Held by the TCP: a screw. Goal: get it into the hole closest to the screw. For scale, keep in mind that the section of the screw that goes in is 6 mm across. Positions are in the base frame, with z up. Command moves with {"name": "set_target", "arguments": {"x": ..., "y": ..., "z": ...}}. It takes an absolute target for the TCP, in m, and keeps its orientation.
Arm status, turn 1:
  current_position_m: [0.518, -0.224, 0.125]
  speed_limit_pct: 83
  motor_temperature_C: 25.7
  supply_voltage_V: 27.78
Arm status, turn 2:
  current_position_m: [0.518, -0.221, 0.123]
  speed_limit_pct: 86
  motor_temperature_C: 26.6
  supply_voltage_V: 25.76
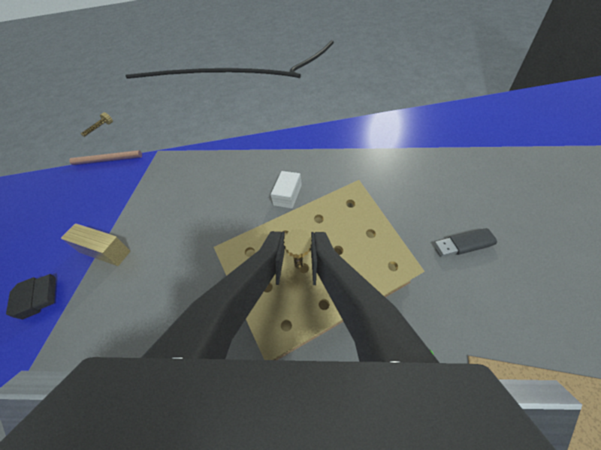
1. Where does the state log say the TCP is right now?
[0.518, -0.221, 0.123]

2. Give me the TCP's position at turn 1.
[0.518, -0.224, 0.125]
